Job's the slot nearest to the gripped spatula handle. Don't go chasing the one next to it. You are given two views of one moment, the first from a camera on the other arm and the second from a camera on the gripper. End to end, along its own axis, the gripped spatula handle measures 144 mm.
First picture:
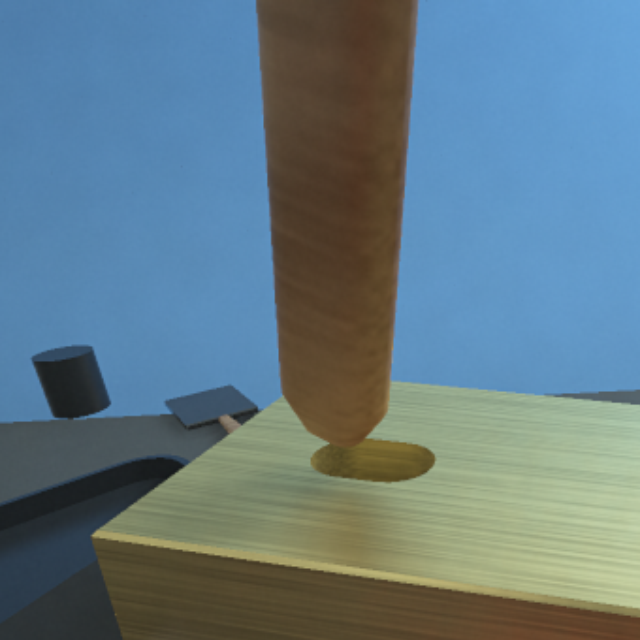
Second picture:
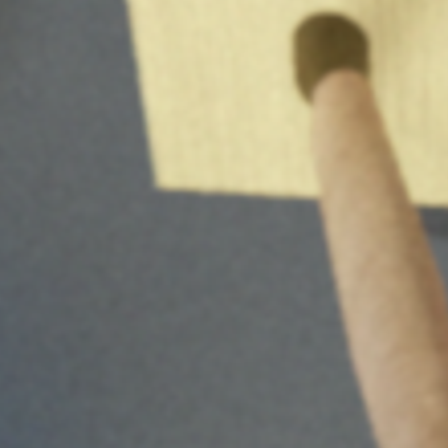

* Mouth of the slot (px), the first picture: (373, 459)
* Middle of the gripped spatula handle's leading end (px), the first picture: (335, 428)
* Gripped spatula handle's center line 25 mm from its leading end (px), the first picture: (336, 164)
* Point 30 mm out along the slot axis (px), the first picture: (342, 113)
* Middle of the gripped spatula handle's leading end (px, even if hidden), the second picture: (338, 108)
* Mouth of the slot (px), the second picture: (331, 64)
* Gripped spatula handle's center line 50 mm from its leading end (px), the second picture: (396, 316)
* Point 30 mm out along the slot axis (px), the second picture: (277, 234)
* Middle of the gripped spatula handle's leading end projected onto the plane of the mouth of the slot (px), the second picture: (344, 91)
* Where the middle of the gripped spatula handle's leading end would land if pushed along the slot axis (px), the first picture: (338, 460)

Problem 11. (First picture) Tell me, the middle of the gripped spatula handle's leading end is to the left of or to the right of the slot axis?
Left

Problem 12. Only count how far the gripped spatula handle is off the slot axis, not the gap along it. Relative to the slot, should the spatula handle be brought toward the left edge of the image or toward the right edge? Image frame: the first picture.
It should be brought toward the right edge.

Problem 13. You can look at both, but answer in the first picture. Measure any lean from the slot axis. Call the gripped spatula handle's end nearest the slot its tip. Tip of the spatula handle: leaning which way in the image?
Left

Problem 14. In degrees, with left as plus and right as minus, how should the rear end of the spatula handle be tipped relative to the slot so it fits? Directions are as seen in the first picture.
+5.3°

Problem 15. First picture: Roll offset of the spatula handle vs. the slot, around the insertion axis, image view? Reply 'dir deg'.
cw 11.0

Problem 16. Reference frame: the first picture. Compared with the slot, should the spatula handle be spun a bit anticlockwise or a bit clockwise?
anticlockwise

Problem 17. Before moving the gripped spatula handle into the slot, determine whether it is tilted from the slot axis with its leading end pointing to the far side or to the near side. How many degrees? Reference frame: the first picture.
Far side, 18.8 degrees

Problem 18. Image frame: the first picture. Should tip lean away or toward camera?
toward

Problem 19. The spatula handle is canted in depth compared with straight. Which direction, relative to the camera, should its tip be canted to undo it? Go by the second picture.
Toward the camera

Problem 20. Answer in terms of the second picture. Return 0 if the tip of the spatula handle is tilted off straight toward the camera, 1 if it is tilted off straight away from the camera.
1
